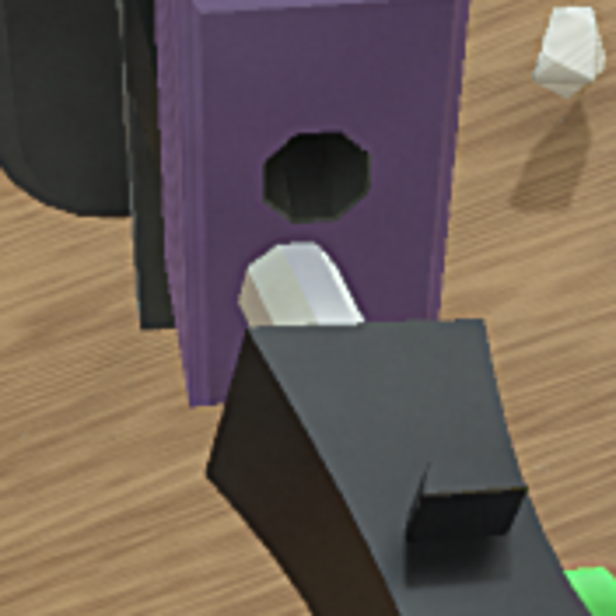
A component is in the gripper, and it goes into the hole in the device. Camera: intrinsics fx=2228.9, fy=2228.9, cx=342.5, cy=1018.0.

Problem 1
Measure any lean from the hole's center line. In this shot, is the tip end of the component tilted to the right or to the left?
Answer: It's tilted to the left.
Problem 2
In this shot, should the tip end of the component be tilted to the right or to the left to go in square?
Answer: It should be tilted to the right.
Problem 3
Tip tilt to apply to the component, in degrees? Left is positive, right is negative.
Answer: -11°
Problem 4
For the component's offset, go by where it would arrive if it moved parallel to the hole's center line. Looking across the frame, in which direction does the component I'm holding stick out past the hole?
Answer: To the left.
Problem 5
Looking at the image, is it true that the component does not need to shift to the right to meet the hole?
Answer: No
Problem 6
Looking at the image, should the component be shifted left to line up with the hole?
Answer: No
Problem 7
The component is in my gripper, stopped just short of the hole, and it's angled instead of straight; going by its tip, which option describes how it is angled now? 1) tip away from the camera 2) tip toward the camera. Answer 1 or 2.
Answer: 2
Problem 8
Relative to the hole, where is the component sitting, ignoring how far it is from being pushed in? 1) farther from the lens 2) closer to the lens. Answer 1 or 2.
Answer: 2
